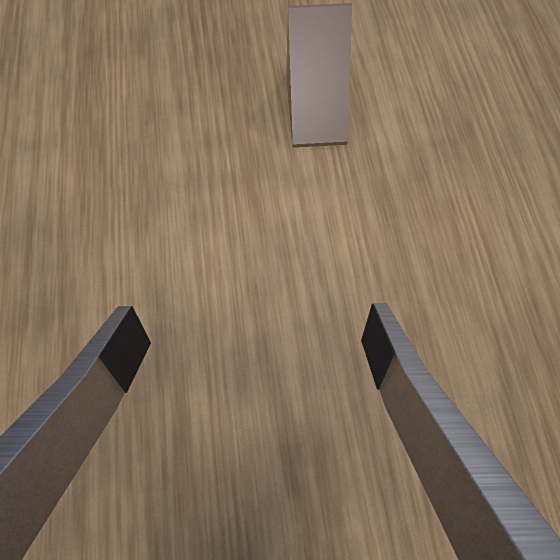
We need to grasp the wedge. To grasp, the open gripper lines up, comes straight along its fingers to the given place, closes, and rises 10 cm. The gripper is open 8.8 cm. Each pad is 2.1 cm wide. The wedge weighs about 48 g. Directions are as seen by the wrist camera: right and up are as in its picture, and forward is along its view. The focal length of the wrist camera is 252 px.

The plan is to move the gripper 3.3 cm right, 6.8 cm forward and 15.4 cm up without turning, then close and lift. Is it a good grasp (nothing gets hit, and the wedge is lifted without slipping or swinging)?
Yes

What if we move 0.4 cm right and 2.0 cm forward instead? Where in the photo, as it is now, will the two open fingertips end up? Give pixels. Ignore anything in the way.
(173, 318) and (359, 315)

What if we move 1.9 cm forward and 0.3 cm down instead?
(165, 325) and (351, 323)
